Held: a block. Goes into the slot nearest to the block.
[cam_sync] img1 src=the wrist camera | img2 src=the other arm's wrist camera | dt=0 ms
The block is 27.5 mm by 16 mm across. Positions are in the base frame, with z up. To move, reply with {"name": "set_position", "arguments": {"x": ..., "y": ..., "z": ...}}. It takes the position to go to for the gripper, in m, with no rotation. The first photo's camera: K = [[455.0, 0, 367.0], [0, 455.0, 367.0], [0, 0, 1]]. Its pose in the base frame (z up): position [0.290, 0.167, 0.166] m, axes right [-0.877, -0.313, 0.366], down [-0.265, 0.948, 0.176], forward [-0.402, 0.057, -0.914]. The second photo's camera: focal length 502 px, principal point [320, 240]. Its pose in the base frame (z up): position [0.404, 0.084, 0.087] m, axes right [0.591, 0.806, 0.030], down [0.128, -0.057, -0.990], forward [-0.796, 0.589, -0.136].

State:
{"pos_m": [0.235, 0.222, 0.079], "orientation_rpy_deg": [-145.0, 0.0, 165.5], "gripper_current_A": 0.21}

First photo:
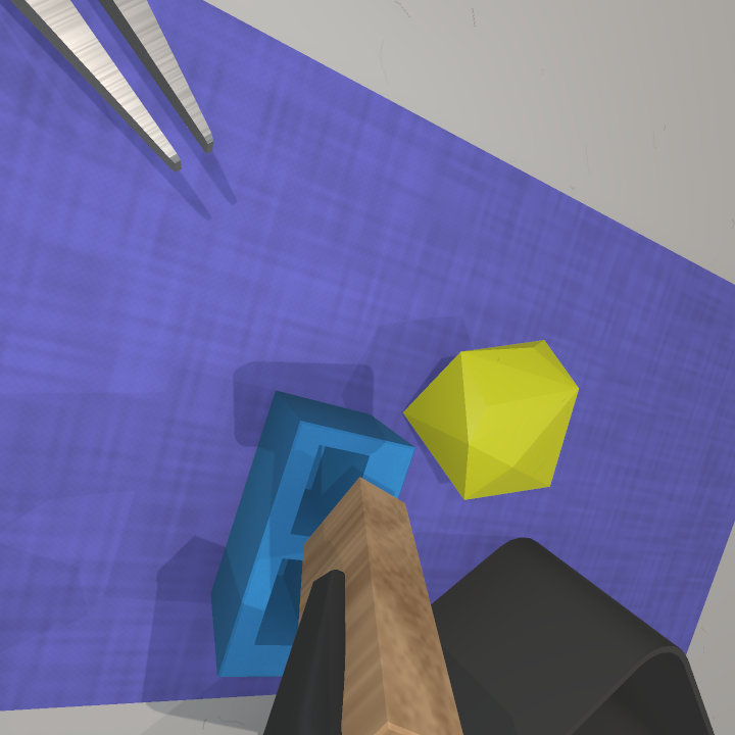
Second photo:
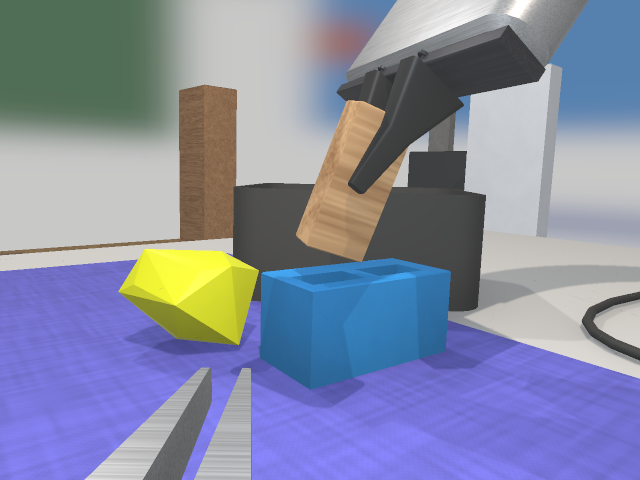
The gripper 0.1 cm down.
{"name": "set_position", "arguments": {"x": 0.235, "y": 0.222, "z": 0.078}}
